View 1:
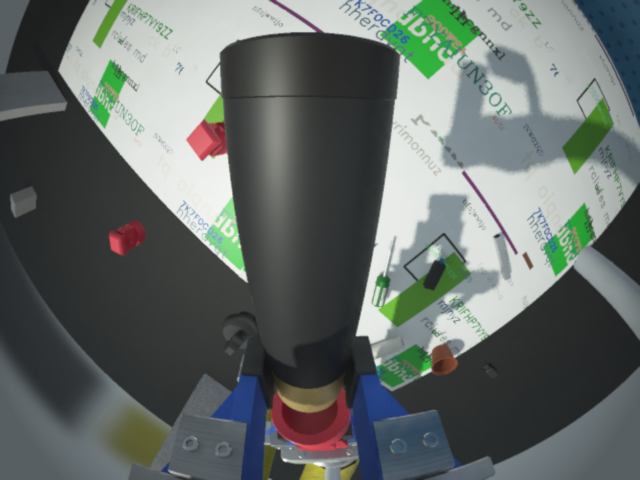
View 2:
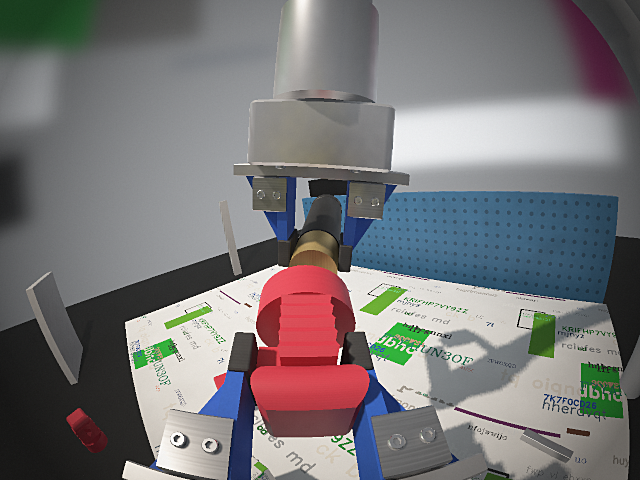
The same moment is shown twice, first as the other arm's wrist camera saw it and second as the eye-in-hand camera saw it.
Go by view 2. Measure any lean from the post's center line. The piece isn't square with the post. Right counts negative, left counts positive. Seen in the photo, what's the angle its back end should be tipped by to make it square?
10°
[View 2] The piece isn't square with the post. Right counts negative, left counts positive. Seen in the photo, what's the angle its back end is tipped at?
-10°
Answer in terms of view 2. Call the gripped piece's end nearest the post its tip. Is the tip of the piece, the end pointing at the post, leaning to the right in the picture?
No
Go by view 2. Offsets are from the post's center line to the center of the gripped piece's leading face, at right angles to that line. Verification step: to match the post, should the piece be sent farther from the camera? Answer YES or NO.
YES
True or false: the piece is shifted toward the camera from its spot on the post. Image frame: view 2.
True
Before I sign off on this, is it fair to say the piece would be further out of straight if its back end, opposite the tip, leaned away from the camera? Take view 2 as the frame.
Yes
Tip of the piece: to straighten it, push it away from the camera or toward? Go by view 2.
Away
